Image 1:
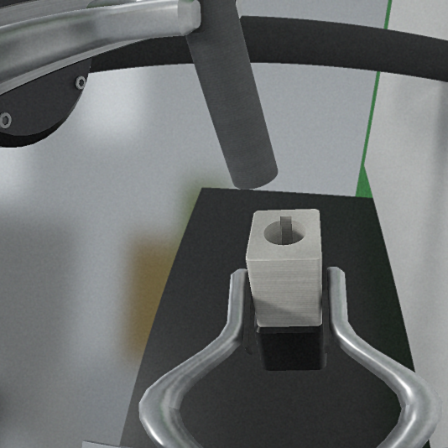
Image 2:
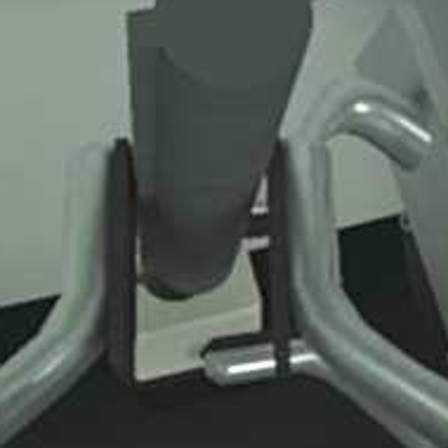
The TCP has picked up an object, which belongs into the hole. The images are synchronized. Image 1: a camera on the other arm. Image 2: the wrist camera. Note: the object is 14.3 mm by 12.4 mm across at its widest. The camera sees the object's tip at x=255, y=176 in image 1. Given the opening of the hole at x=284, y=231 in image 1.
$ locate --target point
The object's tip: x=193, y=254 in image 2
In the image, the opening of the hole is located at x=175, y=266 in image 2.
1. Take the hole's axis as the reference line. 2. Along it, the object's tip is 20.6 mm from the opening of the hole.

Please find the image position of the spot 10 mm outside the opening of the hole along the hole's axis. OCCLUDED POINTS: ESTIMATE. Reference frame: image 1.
x=282, y=203
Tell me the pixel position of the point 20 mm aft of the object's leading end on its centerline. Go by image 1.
x=234, y=106
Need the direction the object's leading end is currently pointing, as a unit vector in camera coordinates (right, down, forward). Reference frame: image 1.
[0.17, 0.74, 0.65]
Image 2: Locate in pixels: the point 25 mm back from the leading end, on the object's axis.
x=200, y=212
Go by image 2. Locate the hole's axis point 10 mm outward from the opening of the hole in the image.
x=170, y=245
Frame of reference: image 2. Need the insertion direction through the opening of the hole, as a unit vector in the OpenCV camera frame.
[-0.02, 0.50, 0.86]
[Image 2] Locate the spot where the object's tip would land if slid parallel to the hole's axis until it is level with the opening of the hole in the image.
x=201, y=297
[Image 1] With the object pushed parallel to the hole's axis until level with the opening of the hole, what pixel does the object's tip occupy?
x=262, y=238
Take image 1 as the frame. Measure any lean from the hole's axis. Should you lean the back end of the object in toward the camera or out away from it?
away
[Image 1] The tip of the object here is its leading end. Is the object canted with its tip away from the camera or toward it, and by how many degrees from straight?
Tip away from the camera, 2°
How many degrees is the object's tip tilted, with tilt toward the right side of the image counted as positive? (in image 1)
9°
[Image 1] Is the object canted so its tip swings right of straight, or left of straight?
Right
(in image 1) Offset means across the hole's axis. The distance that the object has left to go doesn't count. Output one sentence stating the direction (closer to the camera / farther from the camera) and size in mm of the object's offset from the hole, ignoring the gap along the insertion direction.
The object is 2.2 mm closer to the camera.
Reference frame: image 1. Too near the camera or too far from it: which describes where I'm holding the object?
Too near the camera.
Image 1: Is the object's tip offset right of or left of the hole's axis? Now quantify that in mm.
6.7 mm left
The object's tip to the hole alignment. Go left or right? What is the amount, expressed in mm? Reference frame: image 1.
6.7 mm right
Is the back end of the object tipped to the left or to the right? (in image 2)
right
